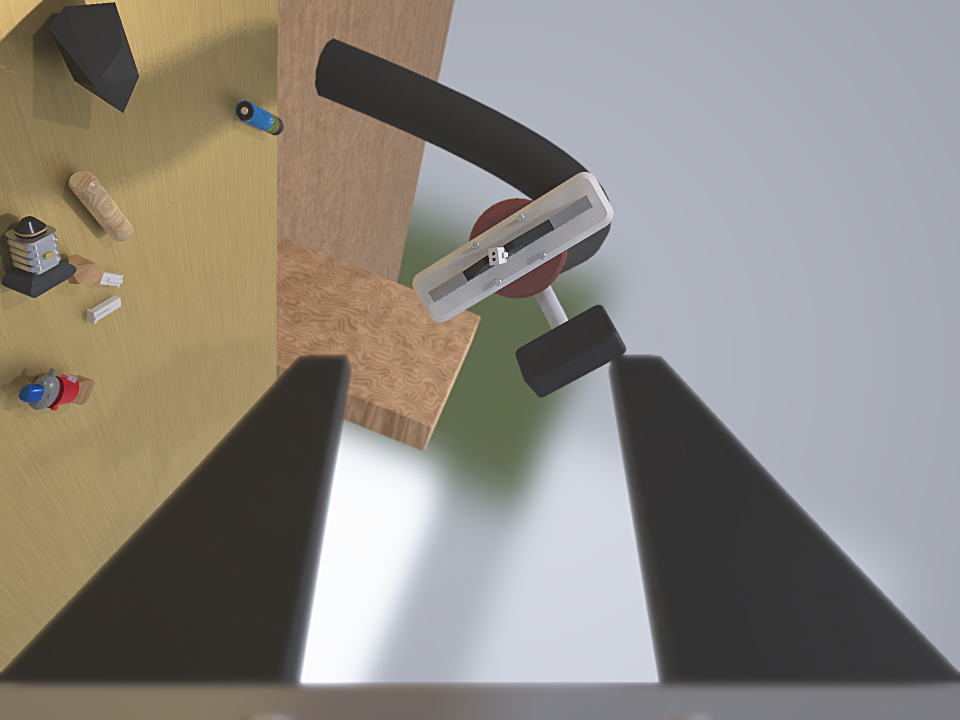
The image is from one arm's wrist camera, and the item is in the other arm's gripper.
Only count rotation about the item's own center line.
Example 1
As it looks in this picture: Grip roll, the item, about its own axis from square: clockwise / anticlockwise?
clockwise
